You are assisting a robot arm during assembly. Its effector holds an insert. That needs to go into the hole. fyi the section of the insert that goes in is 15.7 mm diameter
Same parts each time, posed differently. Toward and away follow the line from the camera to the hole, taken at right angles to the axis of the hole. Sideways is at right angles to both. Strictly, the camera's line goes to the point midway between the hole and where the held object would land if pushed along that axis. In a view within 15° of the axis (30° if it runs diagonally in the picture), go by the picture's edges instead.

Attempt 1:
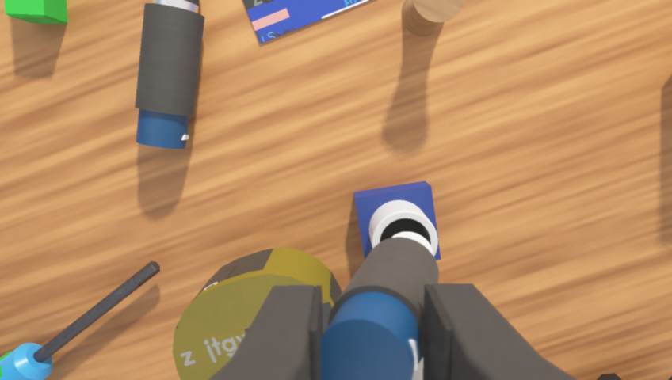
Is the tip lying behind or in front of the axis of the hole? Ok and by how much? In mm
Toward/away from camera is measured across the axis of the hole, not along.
in front, 0.4 mm

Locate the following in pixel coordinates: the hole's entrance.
[405, 243]

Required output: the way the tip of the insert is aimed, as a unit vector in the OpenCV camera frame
[0.27, -0.17, 0.95]

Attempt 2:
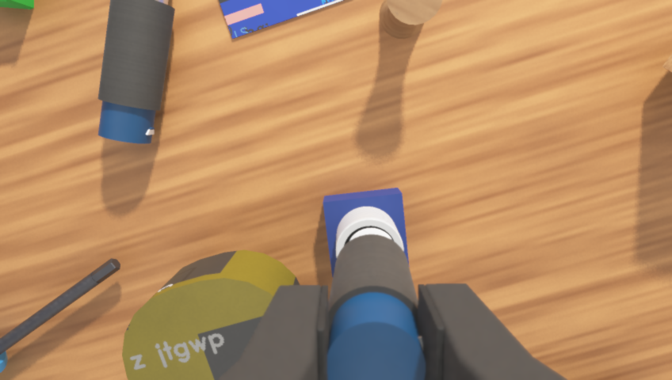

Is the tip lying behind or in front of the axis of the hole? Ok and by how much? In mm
in front, 2.0 mm

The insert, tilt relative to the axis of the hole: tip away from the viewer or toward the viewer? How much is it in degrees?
toward, 1°

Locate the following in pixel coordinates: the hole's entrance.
[369, 251]

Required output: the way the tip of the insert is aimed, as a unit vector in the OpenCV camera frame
[0.06, -0.19, 0.98]

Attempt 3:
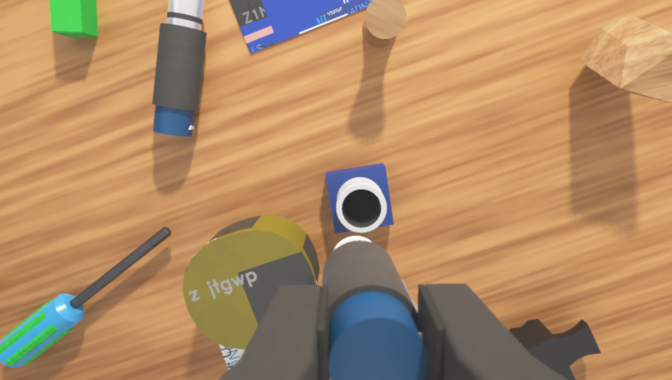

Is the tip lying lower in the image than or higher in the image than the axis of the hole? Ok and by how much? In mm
lower, 3.8 mm

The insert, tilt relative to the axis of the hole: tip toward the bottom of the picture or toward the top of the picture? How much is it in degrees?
down, 2°

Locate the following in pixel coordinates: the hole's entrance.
[361, 208]

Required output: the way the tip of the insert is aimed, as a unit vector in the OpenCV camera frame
[-0.02, -0.14, 0.99]

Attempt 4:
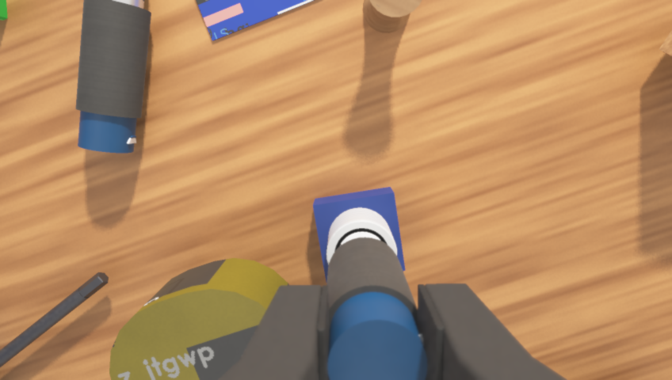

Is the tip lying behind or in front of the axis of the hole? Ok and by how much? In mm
0.0 mm

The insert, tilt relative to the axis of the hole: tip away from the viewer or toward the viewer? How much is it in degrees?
0°

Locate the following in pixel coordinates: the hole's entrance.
[361, 254]

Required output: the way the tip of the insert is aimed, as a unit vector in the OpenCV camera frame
[0.01, -0.16, 0.99]

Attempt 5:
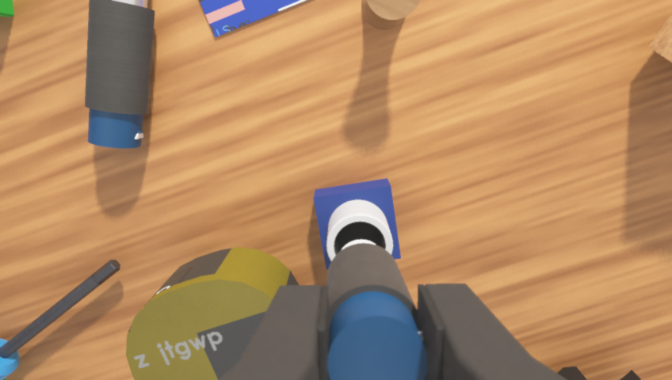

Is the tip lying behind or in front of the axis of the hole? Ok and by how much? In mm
behind, 2.0 mm

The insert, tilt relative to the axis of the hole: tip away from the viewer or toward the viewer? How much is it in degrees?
away, 6°

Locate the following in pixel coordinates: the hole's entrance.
[359, 246]

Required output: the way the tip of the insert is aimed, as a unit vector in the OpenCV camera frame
[0.01, -0.11, 0.99]

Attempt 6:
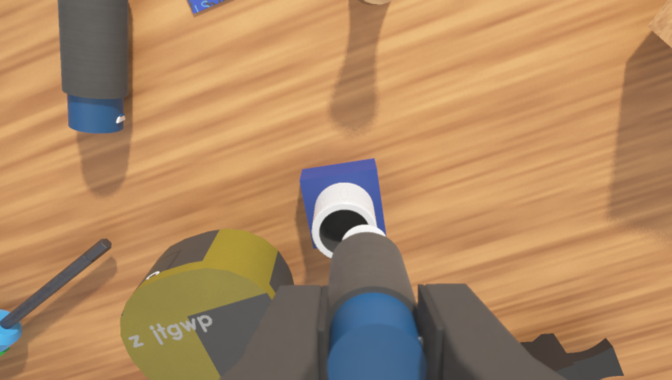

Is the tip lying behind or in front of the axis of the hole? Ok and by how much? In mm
in front, 0.6 mm

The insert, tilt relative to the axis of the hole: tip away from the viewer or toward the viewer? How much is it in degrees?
away, 9°

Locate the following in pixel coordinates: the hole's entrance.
[344, 232]

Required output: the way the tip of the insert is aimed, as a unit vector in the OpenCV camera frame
[0.02, -0.21, 0.98]

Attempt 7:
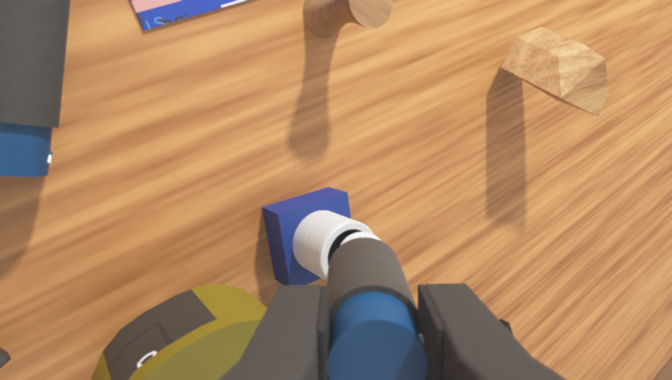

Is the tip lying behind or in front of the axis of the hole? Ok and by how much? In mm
in front, 1.0 mm

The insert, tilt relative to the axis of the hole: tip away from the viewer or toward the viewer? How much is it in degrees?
away, 31°

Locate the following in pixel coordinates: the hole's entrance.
[350, 254]

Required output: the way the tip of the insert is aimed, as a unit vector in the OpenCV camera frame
[0.01, -0.16, 0.99]

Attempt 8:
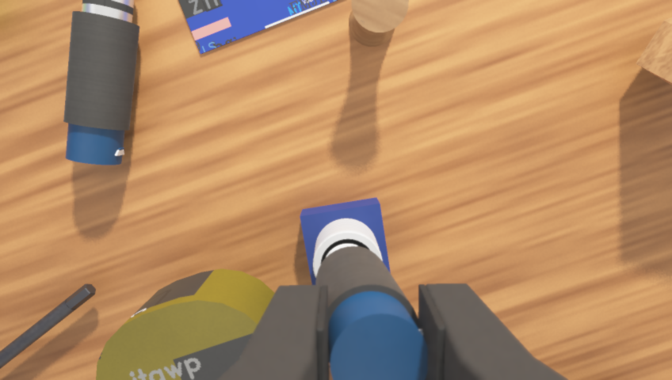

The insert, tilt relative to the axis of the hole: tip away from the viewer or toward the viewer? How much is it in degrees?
away, 3°

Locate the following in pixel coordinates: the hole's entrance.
[347, 265]

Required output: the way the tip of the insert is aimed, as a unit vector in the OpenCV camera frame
[-0.07, -0.09, 0.99]
